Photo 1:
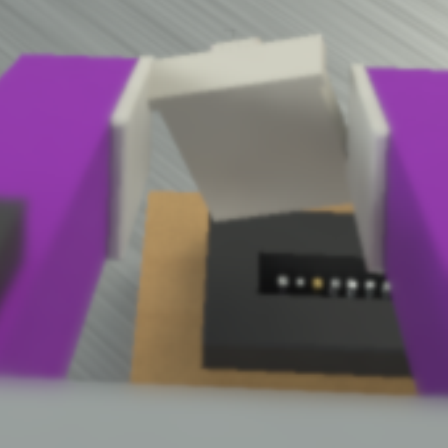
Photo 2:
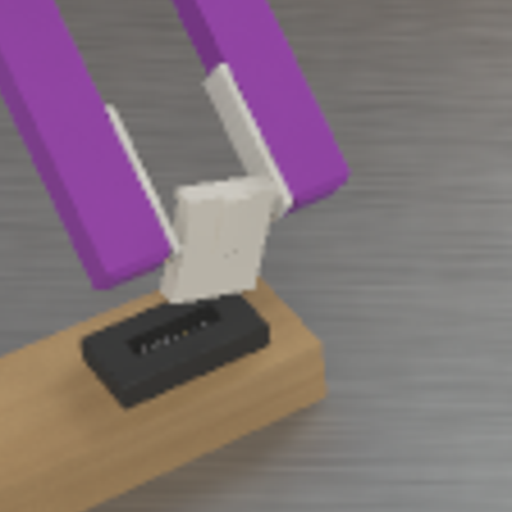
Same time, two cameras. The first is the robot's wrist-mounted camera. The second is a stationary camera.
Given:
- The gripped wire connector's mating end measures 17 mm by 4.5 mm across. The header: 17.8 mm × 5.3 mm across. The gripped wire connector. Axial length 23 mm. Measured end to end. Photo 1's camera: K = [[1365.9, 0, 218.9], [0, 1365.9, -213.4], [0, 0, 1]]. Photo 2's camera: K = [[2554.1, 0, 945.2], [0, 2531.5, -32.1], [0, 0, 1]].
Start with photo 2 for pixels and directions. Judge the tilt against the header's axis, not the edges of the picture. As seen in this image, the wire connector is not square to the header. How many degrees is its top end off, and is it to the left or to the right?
15 degrees, to the right
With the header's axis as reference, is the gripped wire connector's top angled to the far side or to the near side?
far side
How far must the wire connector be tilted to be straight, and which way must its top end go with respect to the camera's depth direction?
6 degrees, top end toward the camera
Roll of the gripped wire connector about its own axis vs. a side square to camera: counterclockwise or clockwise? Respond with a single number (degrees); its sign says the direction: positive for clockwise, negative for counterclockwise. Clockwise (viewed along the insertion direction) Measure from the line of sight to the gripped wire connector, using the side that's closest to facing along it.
-34
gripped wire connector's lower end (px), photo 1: x=288, y=195
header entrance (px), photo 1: x=336, y=276
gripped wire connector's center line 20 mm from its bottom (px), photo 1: x=240, y=84
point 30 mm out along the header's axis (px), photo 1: x=354, y=114
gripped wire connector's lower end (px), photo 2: x=207, y=291
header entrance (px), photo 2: x=174, y=329
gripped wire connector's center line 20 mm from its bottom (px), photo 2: x=226, y=201
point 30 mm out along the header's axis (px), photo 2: x=157, y=208
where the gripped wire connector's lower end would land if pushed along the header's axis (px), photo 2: x=212, y=328
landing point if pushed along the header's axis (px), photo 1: x=285, y=242
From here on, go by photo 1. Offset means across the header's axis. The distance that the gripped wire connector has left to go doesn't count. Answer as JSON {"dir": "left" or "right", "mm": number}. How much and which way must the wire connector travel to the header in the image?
{"dir": "right", "mm": 6}
